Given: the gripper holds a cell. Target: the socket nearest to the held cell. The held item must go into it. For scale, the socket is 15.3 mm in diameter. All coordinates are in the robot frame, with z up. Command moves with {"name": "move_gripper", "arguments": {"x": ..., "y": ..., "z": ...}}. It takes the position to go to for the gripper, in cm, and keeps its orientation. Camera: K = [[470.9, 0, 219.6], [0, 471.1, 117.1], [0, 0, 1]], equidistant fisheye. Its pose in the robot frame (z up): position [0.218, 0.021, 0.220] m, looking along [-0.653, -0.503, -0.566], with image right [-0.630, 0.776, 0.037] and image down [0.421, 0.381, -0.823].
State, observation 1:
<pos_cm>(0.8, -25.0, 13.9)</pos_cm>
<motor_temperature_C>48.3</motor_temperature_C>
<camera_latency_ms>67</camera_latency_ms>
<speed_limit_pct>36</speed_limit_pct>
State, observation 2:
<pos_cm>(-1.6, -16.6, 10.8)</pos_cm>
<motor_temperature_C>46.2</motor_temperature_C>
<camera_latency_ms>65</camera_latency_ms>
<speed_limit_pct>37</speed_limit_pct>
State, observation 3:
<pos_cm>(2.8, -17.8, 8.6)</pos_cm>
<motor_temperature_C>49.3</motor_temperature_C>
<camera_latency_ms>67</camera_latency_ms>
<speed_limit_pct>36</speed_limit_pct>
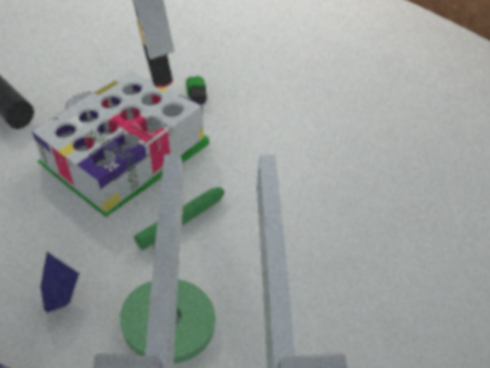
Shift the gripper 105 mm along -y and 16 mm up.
{"name": "move_gripper", "arguments": {"x": 2.8, "y": -28.3, "z": 10.2}}
